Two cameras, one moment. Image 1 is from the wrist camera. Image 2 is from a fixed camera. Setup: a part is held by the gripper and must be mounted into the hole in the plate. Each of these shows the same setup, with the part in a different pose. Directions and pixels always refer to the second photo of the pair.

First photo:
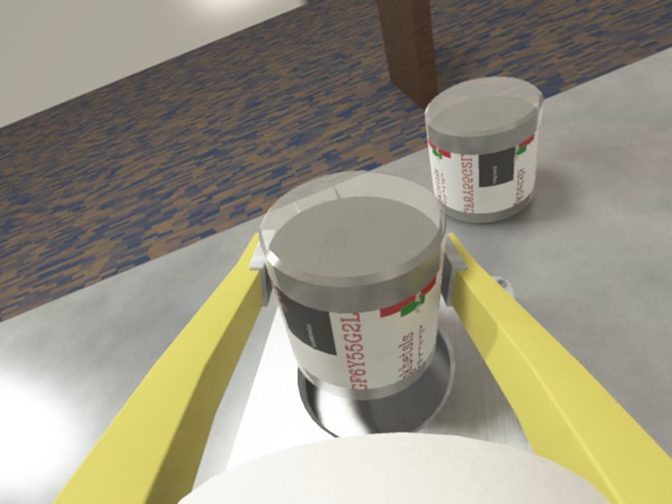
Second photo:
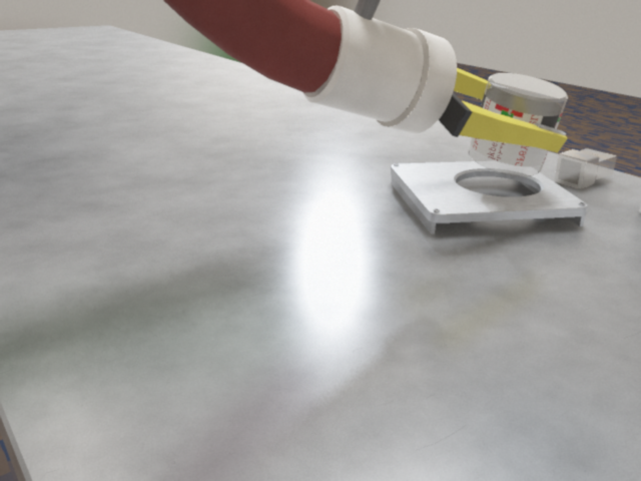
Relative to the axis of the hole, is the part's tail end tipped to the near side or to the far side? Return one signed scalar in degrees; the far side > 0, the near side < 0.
-5
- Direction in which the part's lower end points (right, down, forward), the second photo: [-0.15, 0.84, 0.51]

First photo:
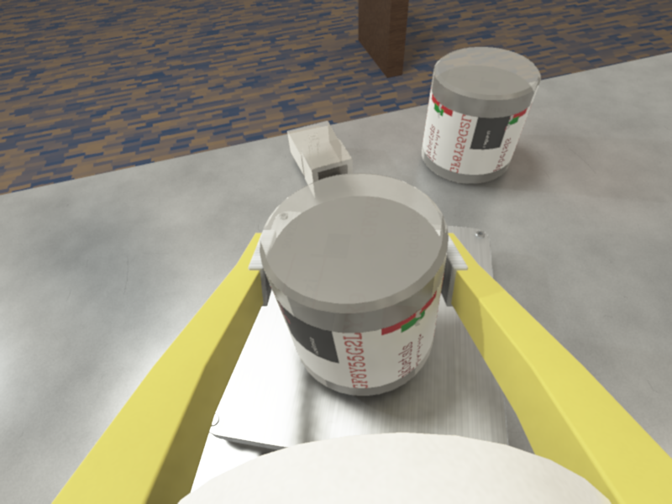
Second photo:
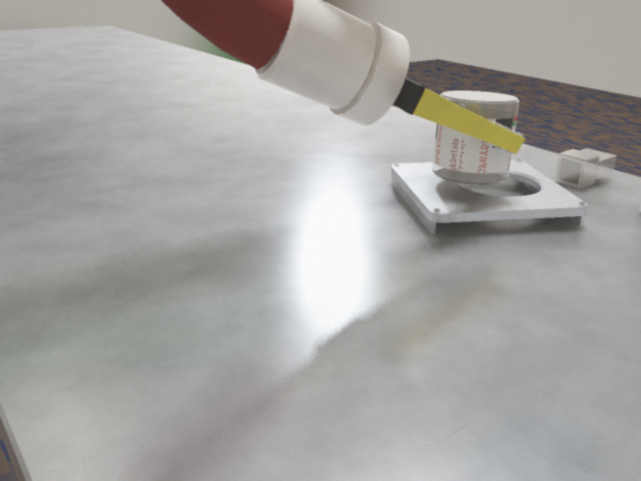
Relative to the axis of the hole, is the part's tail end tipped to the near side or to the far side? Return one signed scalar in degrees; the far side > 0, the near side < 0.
4
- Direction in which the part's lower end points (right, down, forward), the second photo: [-0.04, 0.94, 0.34]

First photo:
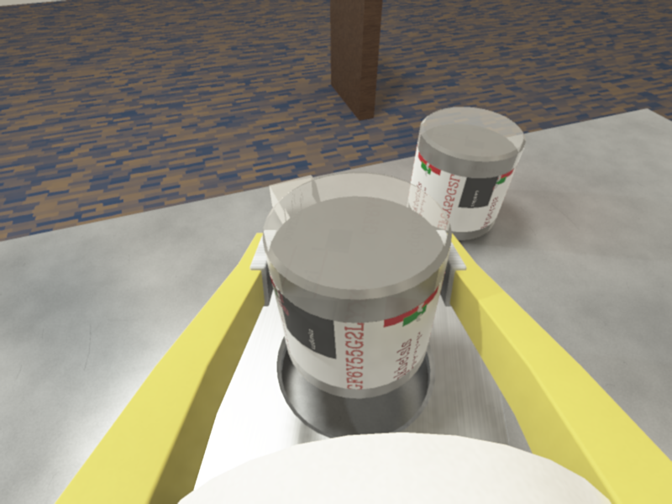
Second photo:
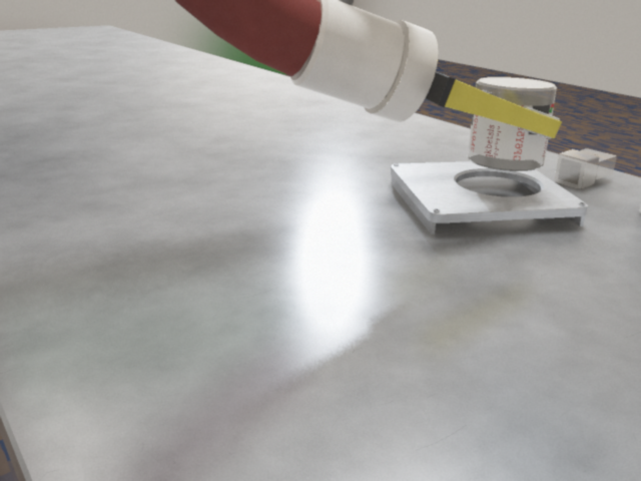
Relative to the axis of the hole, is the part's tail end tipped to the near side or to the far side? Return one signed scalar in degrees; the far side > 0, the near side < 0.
3
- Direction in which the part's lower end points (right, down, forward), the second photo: [-0.04, 0.93, 0.37]
